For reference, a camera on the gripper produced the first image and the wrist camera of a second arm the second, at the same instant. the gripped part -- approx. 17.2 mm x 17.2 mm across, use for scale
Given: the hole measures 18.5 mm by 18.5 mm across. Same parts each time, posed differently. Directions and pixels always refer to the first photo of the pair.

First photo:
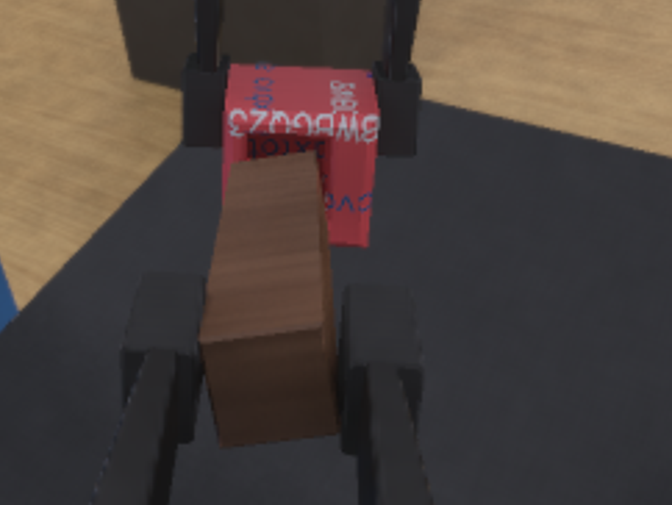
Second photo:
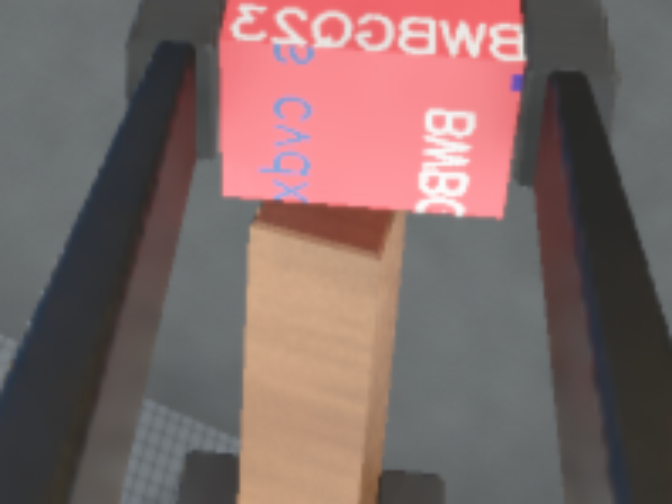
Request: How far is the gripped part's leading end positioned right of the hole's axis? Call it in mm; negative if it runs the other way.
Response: -1.3
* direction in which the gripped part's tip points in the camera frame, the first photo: [0.06, -0.26, 0.96]
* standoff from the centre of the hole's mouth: 11.5 mm

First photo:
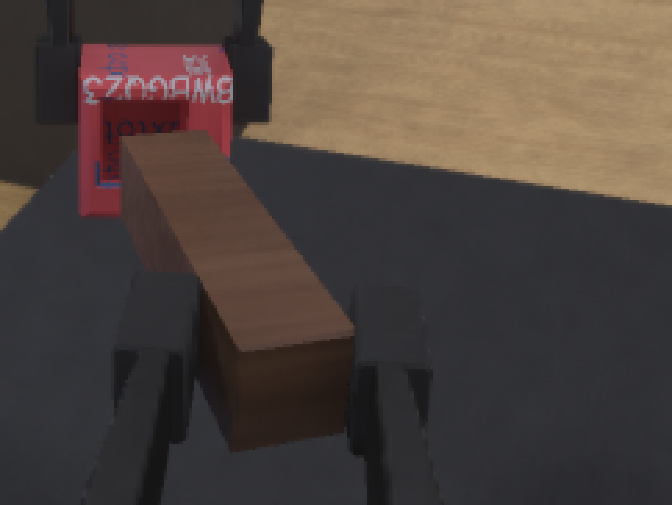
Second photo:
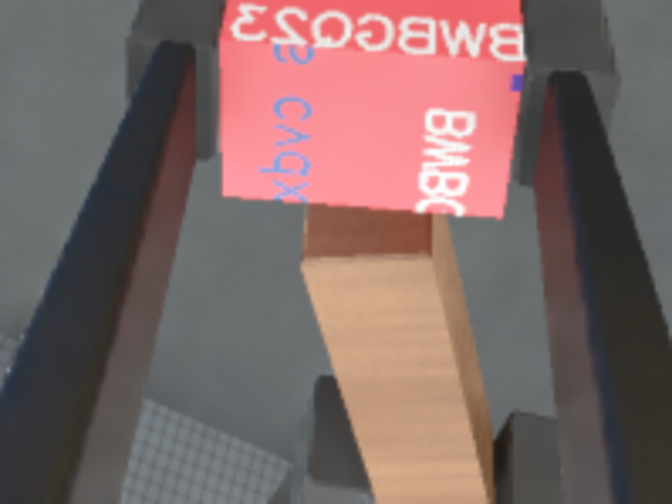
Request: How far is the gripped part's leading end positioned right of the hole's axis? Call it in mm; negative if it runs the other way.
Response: 3.2
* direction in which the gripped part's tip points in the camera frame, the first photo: [-0.30, -0.35, 0.89]
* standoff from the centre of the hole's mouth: 15.3 mm
